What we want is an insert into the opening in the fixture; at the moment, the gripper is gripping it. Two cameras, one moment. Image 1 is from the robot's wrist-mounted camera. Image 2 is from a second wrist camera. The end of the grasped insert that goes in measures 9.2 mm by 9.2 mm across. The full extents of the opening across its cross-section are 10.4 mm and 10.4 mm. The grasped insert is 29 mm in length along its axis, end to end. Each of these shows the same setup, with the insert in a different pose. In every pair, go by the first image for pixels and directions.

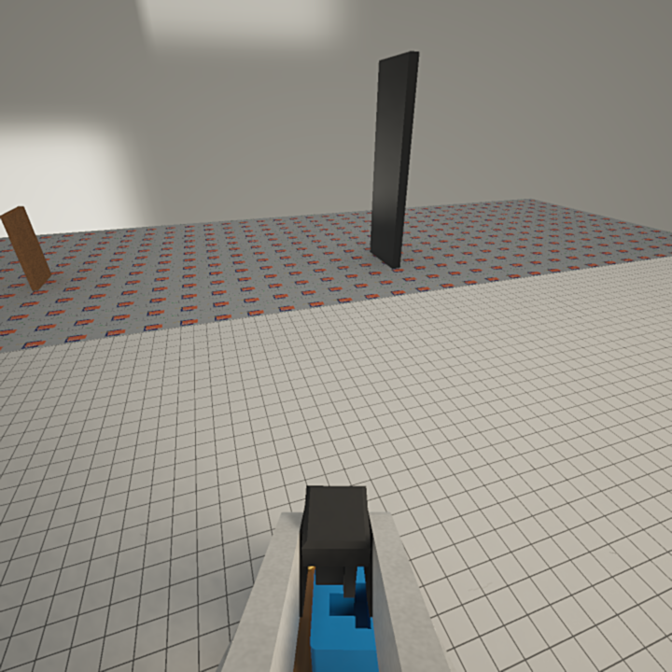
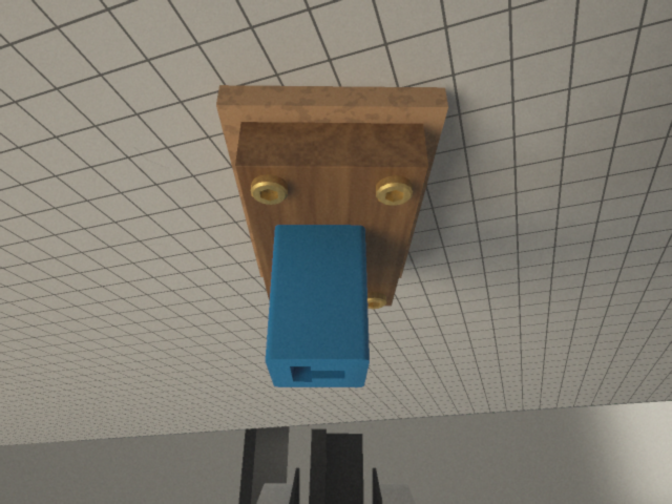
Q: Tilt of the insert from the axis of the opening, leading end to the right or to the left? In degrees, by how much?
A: left, 1°
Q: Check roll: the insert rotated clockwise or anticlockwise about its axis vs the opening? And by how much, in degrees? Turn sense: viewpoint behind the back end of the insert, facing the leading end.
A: anticlockwise, 1°
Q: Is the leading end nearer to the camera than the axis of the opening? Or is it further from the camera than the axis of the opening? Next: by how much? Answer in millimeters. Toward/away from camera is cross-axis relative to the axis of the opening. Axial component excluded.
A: further, 1.0 mm
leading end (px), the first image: (334, 576)

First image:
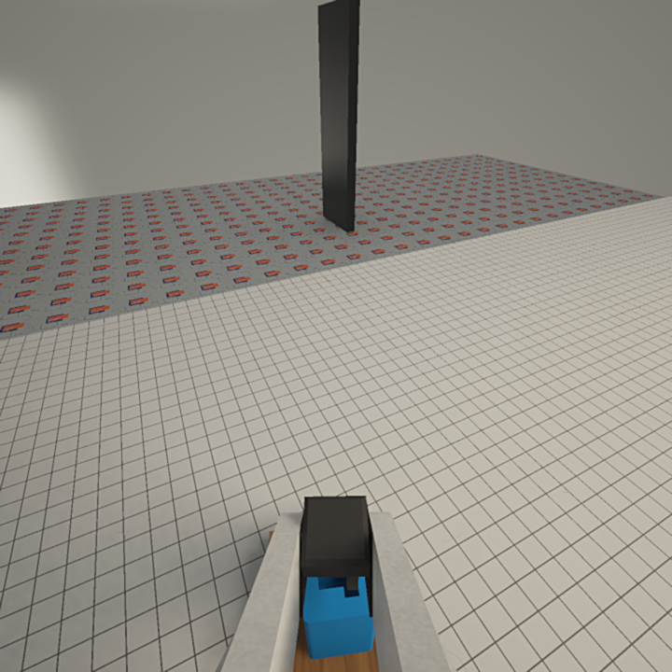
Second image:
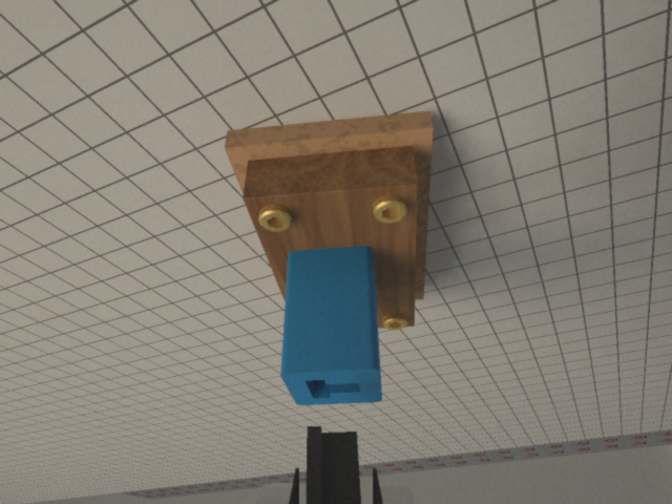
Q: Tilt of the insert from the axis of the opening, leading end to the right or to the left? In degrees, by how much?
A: right, 1°
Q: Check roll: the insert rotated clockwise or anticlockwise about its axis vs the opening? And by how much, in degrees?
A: clockwise, 7°
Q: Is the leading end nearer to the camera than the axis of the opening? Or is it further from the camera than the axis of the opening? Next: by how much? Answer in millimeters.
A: nearer, 2.1 mm
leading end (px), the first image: (338, 568)

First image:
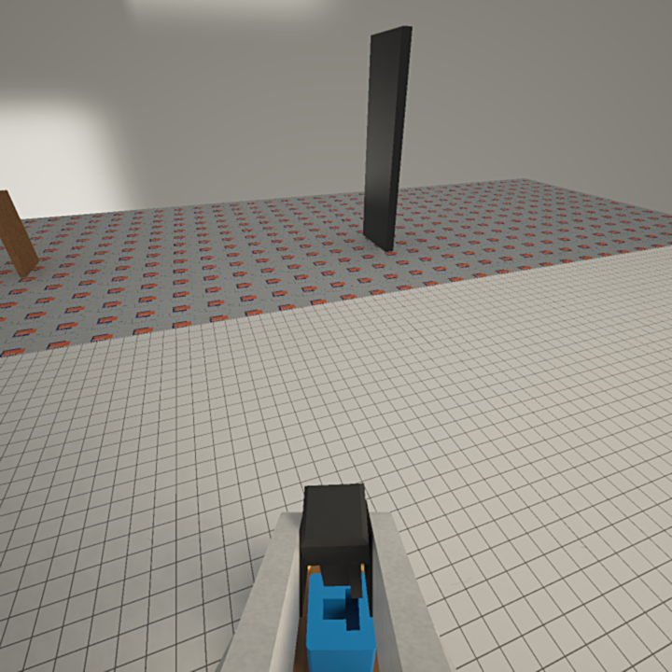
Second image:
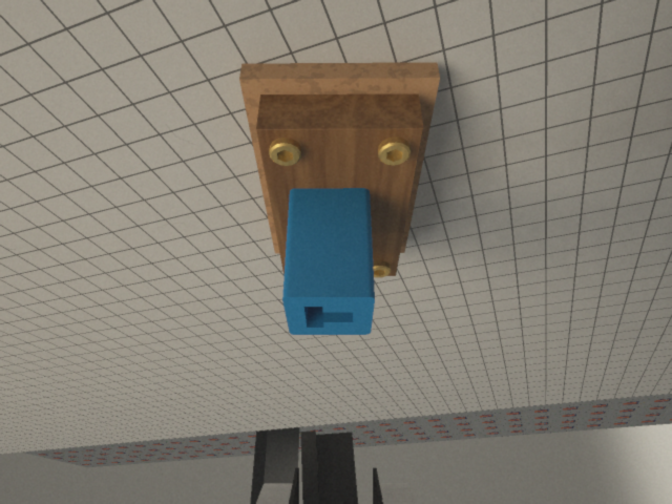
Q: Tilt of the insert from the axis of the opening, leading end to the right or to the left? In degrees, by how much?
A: right, 4°
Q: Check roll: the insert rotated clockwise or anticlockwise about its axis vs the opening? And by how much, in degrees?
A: 0°
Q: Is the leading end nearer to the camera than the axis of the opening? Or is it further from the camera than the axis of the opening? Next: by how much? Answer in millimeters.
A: nearer, 3.1 mm
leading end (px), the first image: (342, 577)

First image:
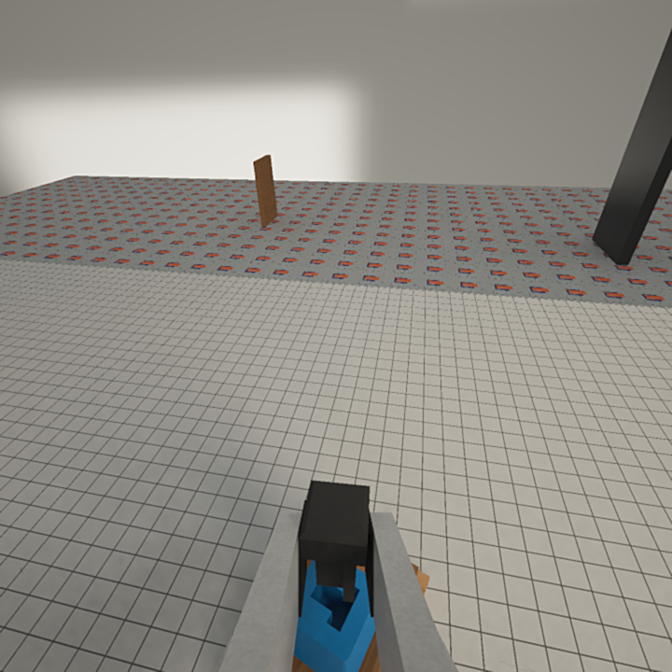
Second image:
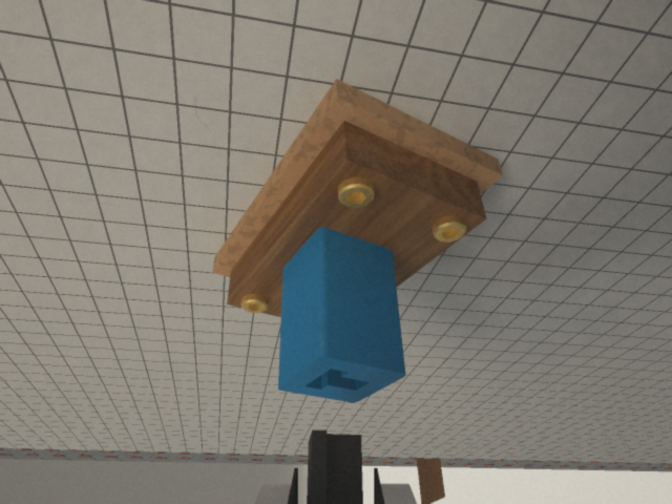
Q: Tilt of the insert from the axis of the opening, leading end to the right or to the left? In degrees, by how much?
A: left, 1°
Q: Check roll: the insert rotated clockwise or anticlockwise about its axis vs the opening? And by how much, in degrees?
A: anticlockwise, 24°
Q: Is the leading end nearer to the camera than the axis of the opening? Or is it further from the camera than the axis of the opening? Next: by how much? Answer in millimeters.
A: further, 0.4 mm
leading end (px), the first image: (336, 578)
